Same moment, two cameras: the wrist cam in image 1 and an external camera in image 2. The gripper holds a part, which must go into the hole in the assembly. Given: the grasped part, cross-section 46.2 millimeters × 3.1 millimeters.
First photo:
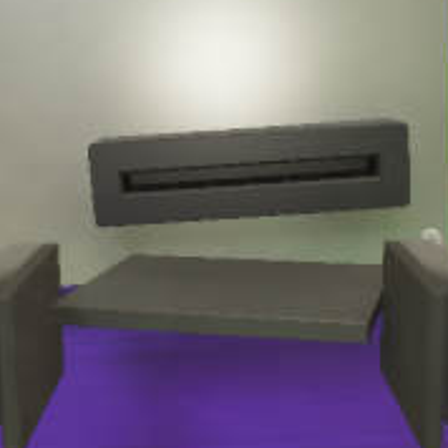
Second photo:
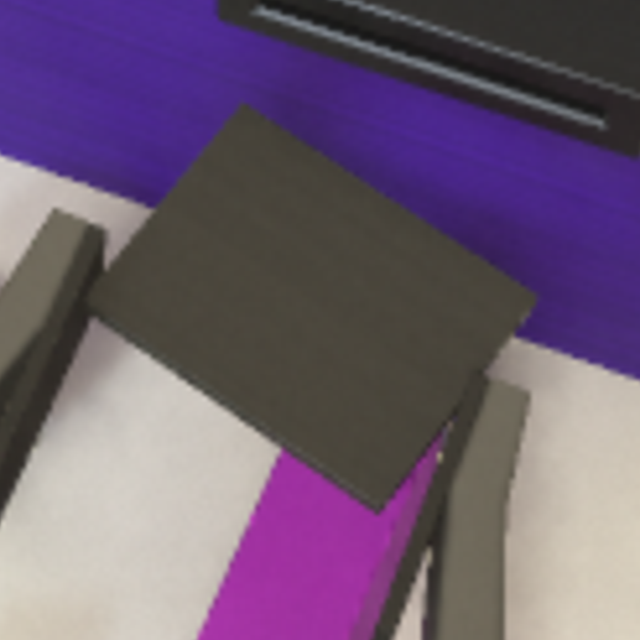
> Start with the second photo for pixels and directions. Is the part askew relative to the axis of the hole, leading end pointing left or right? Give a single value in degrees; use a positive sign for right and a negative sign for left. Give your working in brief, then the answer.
Leading end at [387, 201]
30 mm back along its center line: [255, 370]
If it were straight, that would be at [308, 395]
The difference has a component of 58.7 px left
At about 7.99 px/mm, that's 58.7 / 7.99 = 7.3 mm
Its back end leans asin(7.3 / 30) = 14° that way, so its leading end points right
Final answer: 14

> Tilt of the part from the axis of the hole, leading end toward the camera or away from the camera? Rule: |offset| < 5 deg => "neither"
neither

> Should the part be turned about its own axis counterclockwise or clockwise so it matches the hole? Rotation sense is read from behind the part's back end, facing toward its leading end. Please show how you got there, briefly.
Across its leading end, its midline runs from [242, 106] to [537, 300]
Matched to the hole, that would run from [242, 111] to [538, 295]
So it's rolled about 3° clockwise
Final answer: counterclockwise

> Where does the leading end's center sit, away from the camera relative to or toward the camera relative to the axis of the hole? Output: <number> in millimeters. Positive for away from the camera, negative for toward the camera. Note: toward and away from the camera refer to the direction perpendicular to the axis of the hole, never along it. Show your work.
Leading end at [387, 201], hole at [428, 59]
Gap along the axis ≈ 13.8 mm
Pushed straight in, it lands at [421, 116]
Its miss has a component of 55.0 px away from the camera
Scale that way ≈ 3.83 px/mm
Offset = 55.0 / 3.83 = 14.4 mm
Final answer: 14.4
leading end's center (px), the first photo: [258, 268]
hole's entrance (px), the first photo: [250, 175]
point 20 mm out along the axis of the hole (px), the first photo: [253, 188]
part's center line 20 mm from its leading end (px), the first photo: [230, 296]
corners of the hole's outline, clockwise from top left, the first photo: [122, 174], [377, 157], [377, 177], [124, 194]
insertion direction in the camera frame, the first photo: [0.00, -0.25, 0.97]
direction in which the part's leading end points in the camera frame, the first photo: [0.25, -0.27, 0.93]
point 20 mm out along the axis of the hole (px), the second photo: [376, 185]
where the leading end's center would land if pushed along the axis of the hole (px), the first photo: [255, 253]

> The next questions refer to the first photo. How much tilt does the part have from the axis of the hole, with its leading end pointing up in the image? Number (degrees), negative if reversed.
2

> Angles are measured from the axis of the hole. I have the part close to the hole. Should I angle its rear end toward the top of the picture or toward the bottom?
Top

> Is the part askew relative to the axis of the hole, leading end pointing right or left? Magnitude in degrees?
14 deg right

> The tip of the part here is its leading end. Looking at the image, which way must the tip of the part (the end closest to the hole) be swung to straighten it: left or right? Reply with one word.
left

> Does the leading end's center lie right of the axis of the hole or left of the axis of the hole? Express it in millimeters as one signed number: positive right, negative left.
1.2

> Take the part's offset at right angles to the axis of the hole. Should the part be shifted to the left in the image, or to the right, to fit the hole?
It should be shifted to the left.
